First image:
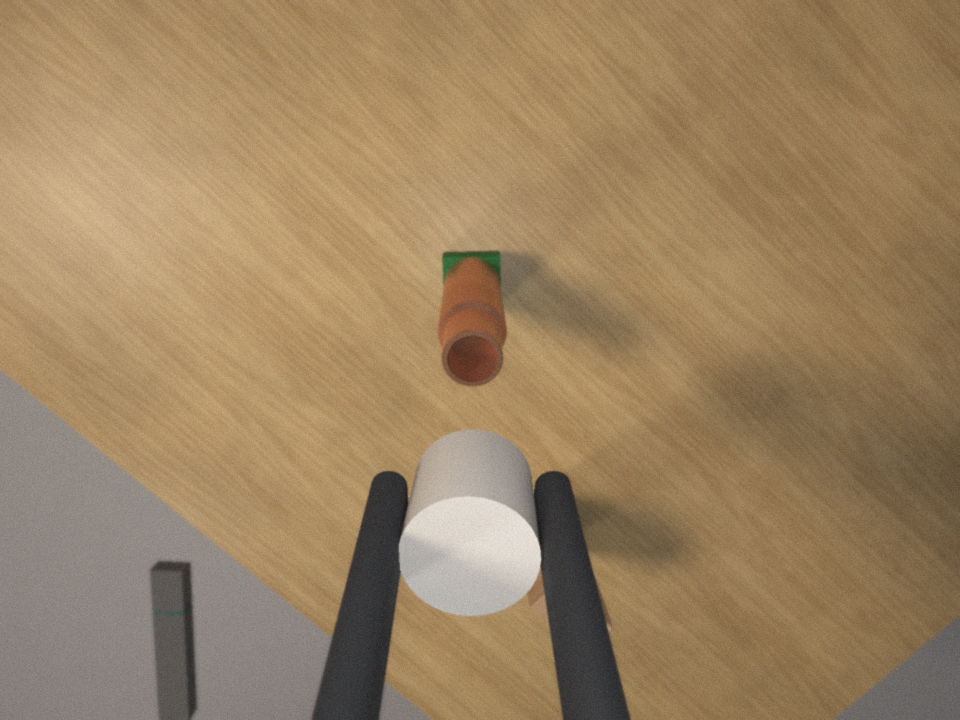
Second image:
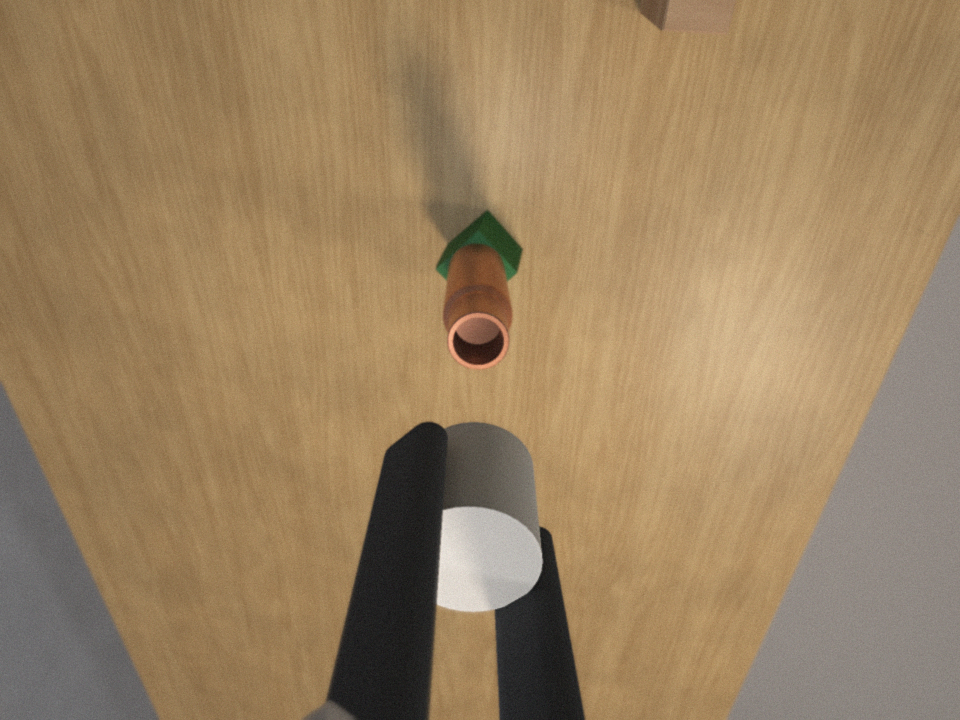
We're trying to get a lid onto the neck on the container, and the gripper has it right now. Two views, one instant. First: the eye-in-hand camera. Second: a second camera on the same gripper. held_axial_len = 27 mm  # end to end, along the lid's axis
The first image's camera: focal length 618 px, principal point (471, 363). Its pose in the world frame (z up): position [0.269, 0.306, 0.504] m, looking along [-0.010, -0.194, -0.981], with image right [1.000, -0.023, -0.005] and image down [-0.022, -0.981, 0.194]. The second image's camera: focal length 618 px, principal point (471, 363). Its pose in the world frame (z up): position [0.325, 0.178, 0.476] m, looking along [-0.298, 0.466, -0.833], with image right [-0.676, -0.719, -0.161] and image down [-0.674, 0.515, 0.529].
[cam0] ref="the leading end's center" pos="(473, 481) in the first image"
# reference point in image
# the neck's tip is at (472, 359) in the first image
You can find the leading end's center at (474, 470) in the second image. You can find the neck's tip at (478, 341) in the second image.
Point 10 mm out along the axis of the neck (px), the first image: (472, 371)
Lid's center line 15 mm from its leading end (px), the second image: (472, 516)
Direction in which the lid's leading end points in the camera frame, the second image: [0.03, -0.47, 0.88]
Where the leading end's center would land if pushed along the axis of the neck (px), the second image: (473, 345)
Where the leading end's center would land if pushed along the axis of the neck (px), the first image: (472, 353)
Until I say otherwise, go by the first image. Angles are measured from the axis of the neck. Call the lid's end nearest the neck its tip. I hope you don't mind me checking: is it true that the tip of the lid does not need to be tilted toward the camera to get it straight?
No
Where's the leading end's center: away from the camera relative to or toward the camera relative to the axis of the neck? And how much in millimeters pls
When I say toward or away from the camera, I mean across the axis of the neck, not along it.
2.0 mm toward
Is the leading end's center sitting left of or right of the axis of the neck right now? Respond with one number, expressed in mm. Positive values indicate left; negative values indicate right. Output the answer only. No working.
-0.1
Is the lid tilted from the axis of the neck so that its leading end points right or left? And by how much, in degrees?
1.9 deg right
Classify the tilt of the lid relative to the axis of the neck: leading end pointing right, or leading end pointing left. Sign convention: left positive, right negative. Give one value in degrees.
-1.9
